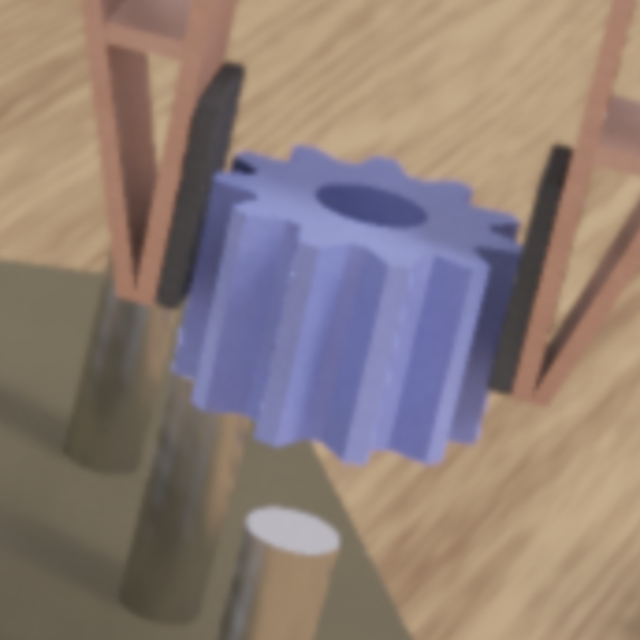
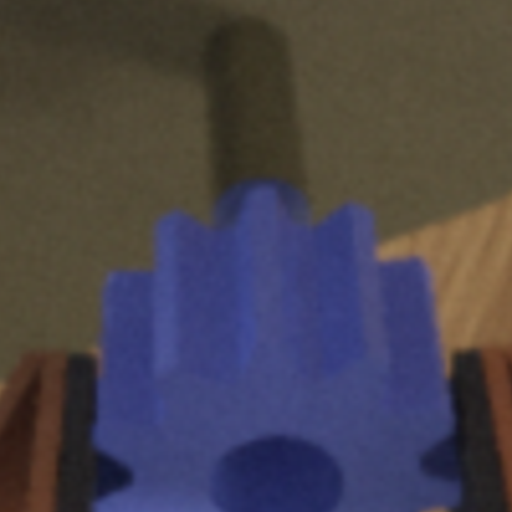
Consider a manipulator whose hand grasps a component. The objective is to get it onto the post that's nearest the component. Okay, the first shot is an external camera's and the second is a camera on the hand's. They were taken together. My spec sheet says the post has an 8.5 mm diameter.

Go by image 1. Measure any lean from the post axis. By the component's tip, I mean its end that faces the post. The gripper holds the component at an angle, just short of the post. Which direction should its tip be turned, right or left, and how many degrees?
Left, 2 degrees
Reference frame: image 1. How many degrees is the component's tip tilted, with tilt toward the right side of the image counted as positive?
2°
